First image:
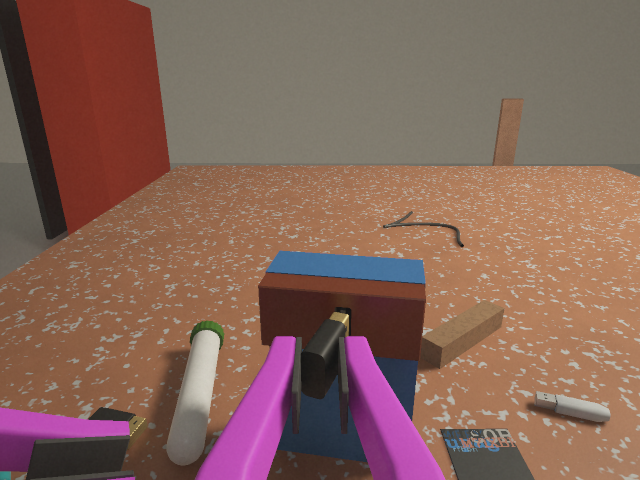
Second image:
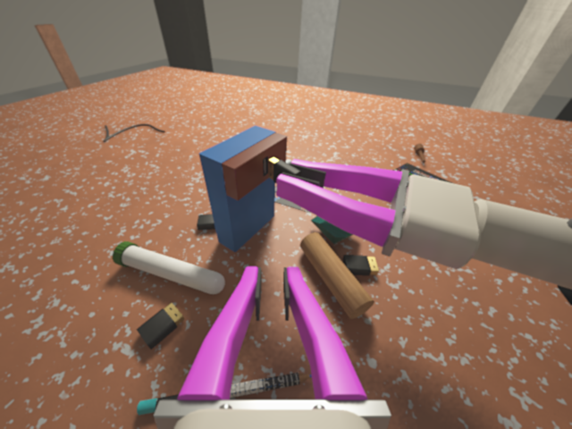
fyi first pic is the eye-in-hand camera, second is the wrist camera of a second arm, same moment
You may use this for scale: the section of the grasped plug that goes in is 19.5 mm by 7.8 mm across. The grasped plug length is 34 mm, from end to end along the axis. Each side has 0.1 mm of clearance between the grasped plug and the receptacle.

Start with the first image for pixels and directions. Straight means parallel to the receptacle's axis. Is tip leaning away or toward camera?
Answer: toward
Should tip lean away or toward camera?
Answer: away
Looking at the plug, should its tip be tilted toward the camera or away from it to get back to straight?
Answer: away
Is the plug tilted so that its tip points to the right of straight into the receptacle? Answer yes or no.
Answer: yes
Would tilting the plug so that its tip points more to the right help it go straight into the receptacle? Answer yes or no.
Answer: no
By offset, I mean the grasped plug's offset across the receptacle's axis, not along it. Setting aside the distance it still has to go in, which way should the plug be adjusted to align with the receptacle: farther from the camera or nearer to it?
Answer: Farther
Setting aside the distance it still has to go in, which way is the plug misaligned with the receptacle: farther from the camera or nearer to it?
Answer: Nearer
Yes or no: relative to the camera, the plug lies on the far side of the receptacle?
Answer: No
